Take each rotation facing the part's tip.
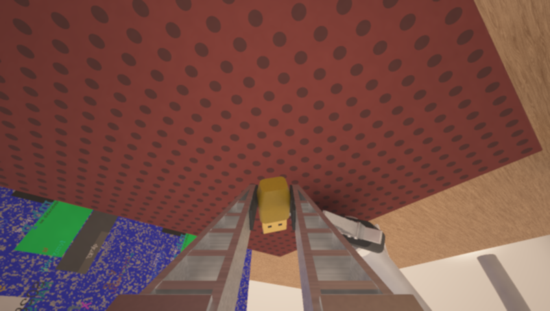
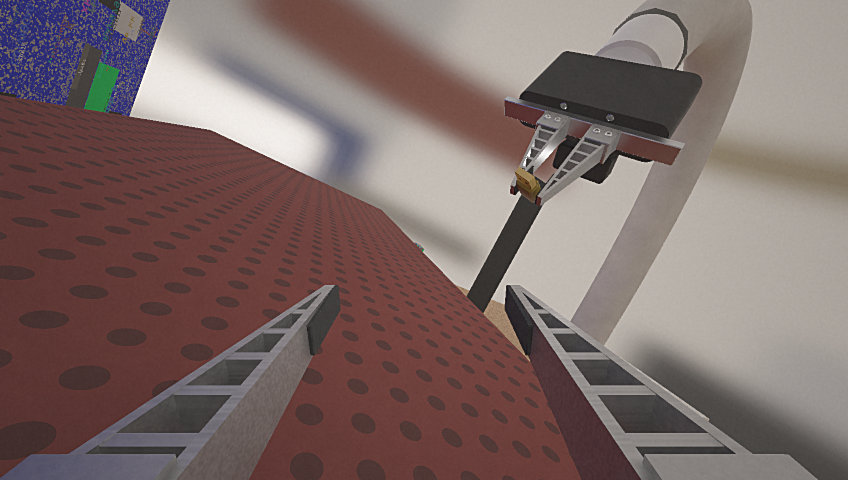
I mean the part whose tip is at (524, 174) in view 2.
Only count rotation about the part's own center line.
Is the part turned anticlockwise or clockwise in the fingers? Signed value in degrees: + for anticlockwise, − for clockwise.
-13

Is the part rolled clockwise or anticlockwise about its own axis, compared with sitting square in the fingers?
clockwise
